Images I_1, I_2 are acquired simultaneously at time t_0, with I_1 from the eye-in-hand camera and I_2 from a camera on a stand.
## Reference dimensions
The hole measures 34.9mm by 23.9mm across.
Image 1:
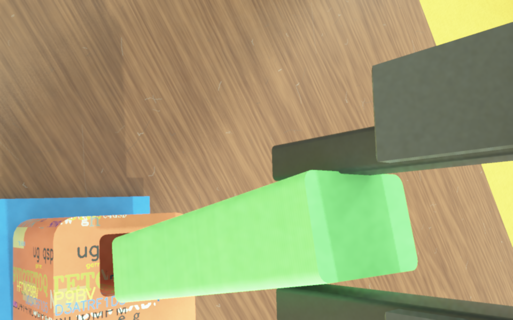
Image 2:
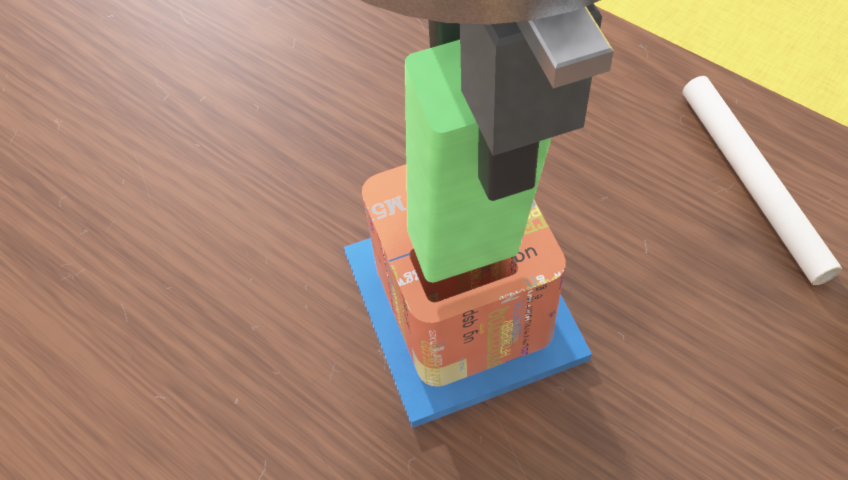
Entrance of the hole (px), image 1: (141, 261)
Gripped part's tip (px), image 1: (156, 265)
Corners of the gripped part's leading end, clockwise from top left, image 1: (111, 237), (192, 233), (198, 292), (115, 303)
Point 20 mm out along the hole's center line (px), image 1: (165, 264)
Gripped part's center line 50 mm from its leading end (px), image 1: (232, 250)
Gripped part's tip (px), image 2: (463, 239)
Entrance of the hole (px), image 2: (463, 261)
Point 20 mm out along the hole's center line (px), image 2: (462, 232)
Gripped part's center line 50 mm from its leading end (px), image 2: (471, 173)
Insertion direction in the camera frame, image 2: [0.05, 0.52, 0.85]
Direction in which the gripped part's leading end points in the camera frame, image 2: [-0.01, 0.39, 0.92]
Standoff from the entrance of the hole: 13.9 mm
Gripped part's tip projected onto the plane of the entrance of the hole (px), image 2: (463, 259)
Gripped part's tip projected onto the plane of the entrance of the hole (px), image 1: (140, 263)

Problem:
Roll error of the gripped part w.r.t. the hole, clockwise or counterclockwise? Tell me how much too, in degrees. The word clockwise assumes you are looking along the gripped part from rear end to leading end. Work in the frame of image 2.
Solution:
Clockwise, 1.4°

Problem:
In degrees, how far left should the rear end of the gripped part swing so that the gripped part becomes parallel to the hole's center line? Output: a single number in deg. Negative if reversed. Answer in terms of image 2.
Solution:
3.5

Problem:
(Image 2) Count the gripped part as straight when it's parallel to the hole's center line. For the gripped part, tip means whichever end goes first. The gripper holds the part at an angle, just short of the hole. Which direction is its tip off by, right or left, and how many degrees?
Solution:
Left, 3.5 degrees

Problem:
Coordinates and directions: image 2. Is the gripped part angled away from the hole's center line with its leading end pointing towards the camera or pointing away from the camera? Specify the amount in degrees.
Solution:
Away, 8.2°

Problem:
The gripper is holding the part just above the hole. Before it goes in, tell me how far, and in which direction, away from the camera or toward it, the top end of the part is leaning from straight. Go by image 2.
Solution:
8.2 degrees, toward the camera

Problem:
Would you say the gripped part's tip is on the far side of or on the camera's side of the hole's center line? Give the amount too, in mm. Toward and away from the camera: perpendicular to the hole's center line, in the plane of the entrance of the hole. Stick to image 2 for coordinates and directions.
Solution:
Far side, 1.0 mm

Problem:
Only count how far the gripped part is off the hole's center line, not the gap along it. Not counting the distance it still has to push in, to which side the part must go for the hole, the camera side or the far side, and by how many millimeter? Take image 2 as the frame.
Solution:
To the camera side, 1.0 mm.
